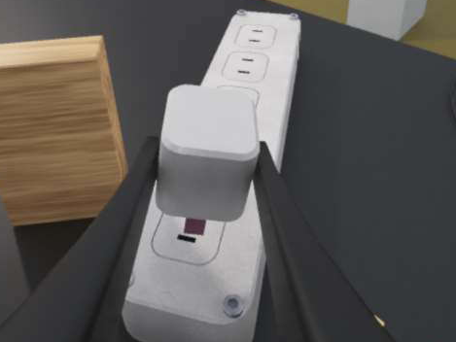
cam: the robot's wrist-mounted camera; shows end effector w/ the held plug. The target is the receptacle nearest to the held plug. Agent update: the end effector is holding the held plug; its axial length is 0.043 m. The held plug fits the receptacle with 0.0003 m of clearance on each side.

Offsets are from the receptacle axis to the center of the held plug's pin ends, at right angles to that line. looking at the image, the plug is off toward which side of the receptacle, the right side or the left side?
the right side
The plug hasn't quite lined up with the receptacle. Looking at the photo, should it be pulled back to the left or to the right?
It should be pulled back to the left.
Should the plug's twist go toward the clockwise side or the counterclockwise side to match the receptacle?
clockwise
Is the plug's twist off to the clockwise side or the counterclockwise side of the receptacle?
counterclockwise
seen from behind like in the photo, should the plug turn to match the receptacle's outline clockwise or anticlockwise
clockwise
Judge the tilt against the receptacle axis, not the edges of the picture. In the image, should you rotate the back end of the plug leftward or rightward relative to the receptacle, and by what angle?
Leftward, 10°
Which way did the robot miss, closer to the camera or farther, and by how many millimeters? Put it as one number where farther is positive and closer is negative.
-10.7 mm
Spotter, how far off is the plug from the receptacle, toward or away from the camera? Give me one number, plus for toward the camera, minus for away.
+10.7 mm
